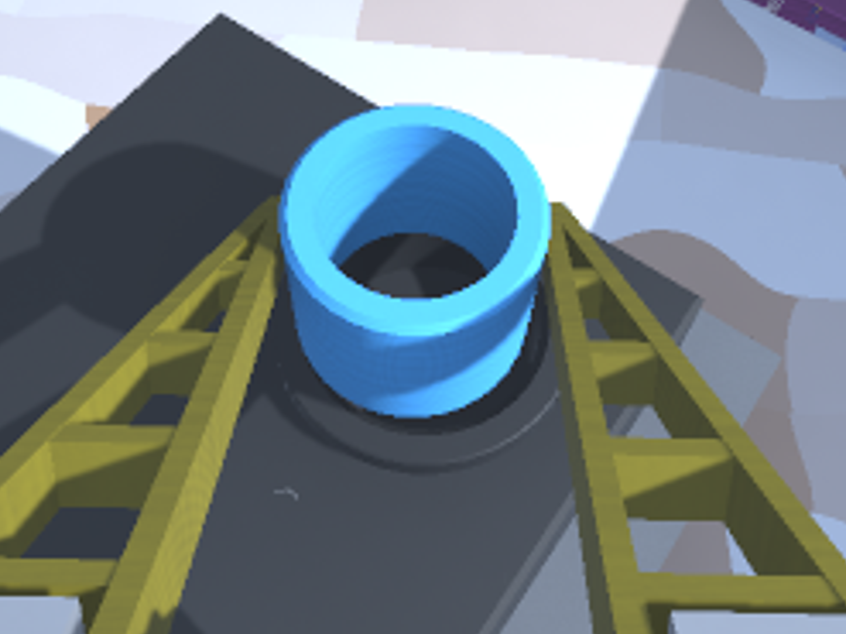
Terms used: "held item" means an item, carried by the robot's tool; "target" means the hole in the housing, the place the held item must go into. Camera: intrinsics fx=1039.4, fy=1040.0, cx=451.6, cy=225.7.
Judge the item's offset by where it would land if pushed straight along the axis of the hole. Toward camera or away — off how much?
1.0 mm toward the camera.

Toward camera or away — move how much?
1.0 mm away from the camera.
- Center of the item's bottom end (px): (412, 307)
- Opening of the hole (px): (425, 315)
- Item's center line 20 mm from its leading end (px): (414, 245)
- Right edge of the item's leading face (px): (526, 308)
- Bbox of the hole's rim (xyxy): [309, 217, 540, 425]
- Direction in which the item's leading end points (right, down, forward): [-0.05, 0.51, 0.86]
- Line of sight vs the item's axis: 26.4°
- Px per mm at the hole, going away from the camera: 5.4
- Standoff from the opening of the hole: 5.0 mm
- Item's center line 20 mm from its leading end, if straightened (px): (411, 245)
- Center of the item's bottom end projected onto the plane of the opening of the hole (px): (412, 320)
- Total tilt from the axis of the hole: 1.0°
